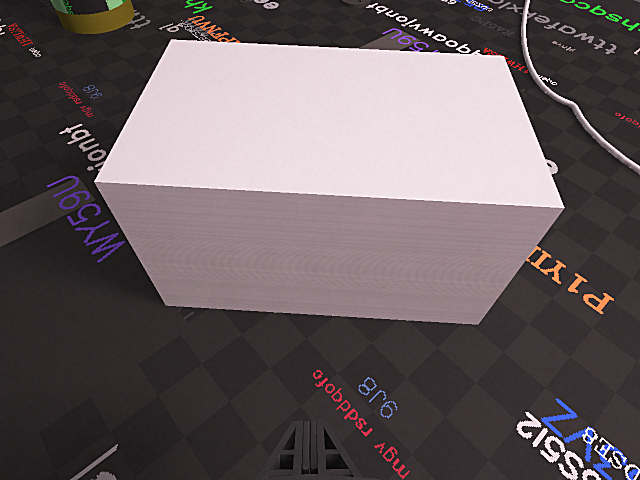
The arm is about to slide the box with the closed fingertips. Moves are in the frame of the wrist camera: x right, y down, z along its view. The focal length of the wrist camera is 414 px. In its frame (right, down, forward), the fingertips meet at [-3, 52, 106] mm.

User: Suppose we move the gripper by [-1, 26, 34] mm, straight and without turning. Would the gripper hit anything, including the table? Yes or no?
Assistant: No

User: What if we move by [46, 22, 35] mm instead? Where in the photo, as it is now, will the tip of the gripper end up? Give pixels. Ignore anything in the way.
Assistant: [446, 458]

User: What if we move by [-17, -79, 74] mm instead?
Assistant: [275, 179]
